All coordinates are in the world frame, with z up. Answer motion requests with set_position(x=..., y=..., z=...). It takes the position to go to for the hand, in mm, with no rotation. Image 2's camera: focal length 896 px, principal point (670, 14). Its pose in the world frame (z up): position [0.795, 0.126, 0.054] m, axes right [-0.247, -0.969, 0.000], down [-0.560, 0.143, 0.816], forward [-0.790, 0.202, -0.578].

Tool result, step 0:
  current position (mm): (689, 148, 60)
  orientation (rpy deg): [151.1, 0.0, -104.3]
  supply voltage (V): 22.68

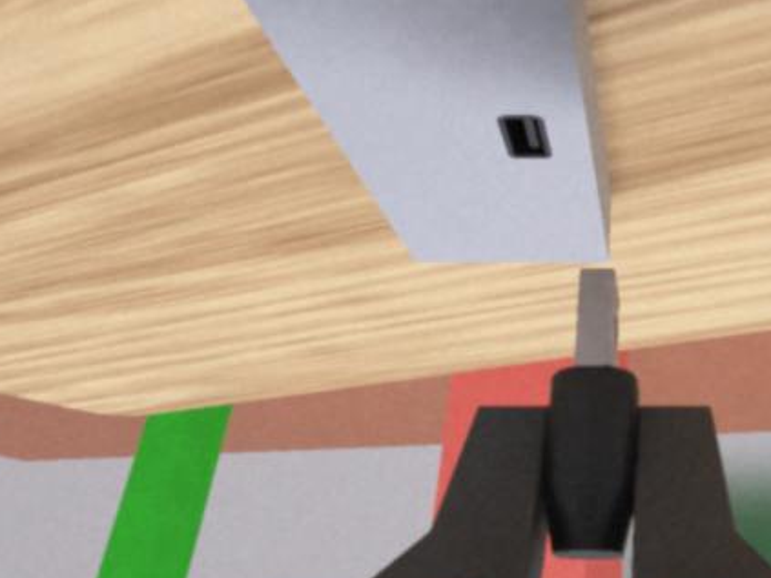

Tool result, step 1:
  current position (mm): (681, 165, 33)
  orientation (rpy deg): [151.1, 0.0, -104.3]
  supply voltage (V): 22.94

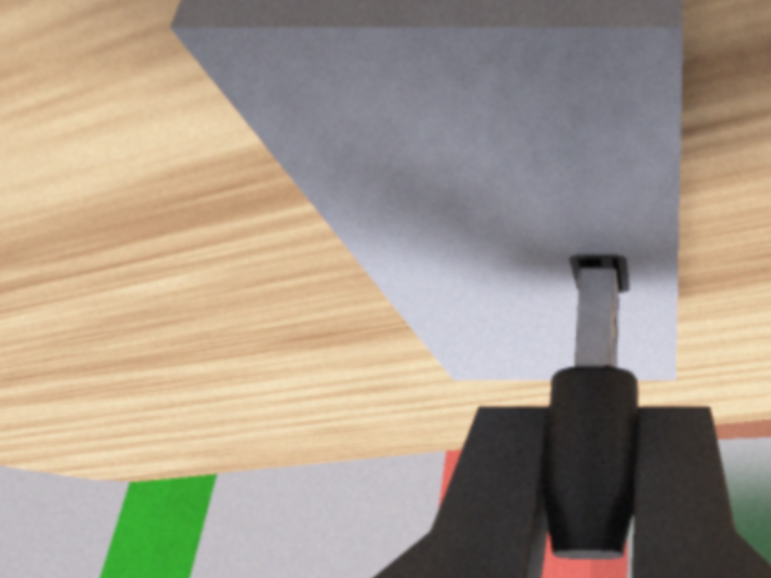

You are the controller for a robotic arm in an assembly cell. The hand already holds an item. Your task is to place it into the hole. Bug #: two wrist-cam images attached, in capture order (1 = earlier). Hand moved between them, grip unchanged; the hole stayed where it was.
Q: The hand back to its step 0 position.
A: set_position(x=689, y=148, z=60)
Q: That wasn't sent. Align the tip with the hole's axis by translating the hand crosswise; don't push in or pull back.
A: set_position(x=681, y=165, z=33)
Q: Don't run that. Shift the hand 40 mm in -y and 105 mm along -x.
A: set_position(x=576, y=125, z=33)
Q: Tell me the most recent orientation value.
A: [151.1, 0.0, -104.3]
